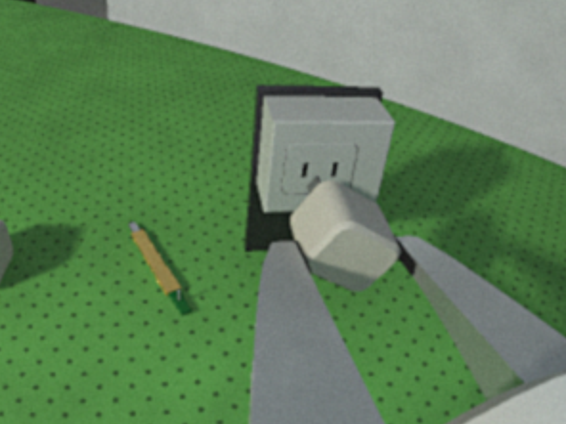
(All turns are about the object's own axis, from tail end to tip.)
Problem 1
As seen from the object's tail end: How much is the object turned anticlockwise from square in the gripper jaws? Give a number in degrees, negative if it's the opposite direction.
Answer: -31.0

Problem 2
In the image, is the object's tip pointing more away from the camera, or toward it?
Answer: away

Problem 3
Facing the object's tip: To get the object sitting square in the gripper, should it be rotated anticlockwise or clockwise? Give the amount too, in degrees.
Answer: 31.0 degrees clockwise

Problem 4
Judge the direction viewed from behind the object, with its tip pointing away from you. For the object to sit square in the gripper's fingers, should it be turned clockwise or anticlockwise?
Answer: anticlockwise

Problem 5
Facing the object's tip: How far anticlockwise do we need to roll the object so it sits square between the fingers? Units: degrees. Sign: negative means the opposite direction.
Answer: -31.0
